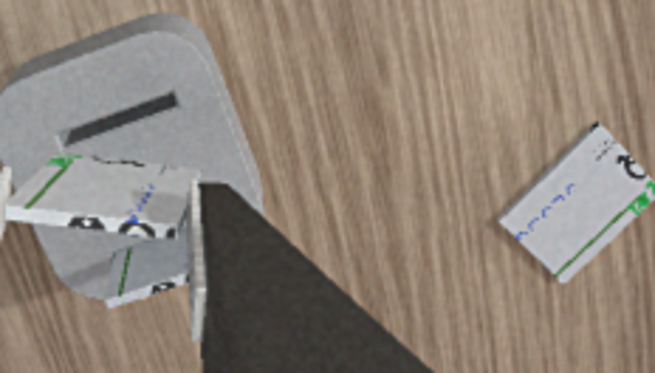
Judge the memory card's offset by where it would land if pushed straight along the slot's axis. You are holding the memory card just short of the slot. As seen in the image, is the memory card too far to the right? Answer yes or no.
Yes
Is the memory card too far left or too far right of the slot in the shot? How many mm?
Right, 4 mm
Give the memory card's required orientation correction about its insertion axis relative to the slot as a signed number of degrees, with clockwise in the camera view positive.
-26°
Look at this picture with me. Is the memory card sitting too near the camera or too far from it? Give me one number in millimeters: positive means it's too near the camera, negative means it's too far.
+6 mm
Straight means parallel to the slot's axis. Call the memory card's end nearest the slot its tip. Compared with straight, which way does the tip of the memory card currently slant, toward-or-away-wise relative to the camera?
Away from the camera
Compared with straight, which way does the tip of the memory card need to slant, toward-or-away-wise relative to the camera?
Toward the camera
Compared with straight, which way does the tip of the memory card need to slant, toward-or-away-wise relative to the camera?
Toward the camera
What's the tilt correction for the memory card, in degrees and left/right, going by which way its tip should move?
6° left
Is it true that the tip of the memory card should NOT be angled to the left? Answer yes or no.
no
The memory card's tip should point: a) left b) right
a
